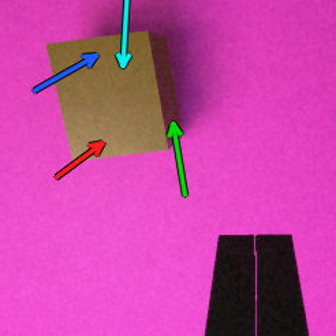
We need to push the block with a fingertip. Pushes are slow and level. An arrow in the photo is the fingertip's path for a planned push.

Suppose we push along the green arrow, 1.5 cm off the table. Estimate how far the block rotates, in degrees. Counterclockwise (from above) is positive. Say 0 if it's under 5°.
14
